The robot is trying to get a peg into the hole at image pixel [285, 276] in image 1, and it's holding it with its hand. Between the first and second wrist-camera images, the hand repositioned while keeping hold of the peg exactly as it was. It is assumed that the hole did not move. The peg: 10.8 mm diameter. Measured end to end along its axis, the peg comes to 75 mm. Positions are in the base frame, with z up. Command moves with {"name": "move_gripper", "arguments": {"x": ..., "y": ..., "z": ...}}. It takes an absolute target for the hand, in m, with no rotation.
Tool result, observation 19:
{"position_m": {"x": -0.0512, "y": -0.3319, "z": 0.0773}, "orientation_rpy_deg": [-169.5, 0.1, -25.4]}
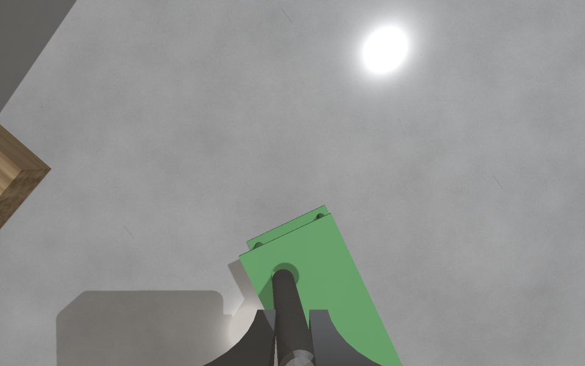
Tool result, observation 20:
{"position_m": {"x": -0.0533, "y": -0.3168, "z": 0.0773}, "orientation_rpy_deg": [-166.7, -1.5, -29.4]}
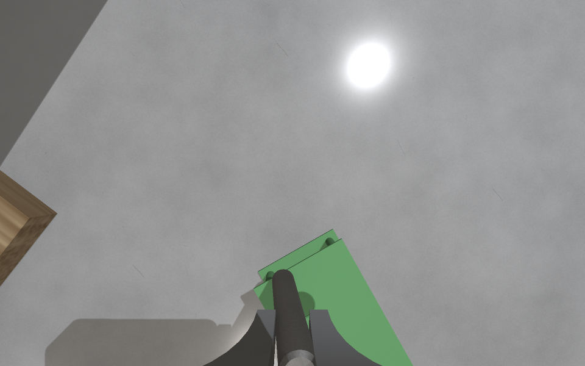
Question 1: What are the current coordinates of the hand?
{"x": -0.0533, "y": -0.3168, "z": 0.0773}

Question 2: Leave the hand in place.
{"name": "move_gripper", "arguments": {"x": -0.0533, "y": -0.3168, "z": 0.0773}}

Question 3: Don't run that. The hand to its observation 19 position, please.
{"name": "move_gripper", "arguments": {"x": -0.0512, "y": -0.3319, "z": 0.0773}}
